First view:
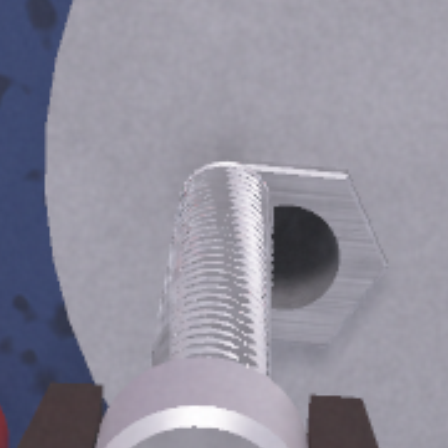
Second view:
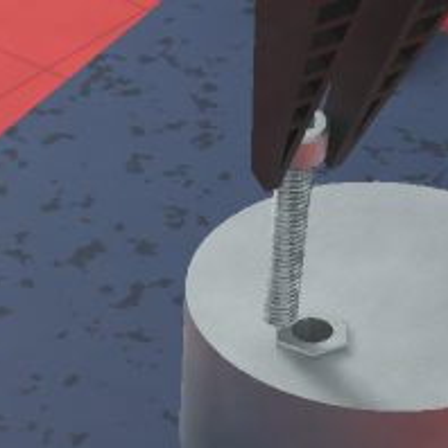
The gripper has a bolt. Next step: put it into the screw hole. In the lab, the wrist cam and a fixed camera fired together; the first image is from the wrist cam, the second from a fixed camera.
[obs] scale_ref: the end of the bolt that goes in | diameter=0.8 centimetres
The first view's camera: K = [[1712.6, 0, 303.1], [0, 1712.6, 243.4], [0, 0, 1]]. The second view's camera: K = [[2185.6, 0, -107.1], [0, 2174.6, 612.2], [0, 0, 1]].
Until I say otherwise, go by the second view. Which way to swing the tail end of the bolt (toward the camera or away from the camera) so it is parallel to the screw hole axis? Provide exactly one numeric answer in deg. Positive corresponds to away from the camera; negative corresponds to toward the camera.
6

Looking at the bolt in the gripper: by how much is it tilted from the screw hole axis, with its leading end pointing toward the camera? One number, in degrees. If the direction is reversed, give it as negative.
-6

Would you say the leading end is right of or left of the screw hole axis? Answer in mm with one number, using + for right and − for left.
-7.5

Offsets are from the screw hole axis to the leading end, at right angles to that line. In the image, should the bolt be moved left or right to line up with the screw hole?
Right

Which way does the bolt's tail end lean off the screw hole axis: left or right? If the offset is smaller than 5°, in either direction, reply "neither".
neither

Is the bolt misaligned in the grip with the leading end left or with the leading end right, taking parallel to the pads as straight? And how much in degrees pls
0°

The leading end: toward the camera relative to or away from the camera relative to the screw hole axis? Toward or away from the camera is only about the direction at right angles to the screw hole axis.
Away

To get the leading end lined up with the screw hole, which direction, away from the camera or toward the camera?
Toward
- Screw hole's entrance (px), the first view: x=285, y=258
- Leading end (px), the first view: x=225, y=203
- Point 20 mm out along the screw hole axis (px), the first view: x=300, y=325
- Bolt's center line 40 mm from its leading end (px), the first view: x=207, y=403
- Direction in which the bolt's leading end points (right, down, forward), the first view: [-0.01, -0.33, 0.94]
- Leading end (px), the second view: x=279, y=316
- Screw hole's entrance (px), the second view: x=312, y=330
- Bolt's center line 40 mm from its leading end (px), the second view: x=293, y=176
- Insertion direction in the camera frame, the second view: [0.06, 0.72, 0.70]
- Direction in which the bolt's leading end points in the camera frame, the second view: [0.06, 0.64, 0.77]
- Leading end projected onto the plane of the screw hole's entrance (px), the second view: x=278, y=325
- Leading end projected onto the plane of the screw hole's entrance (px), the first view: x=224, y=197
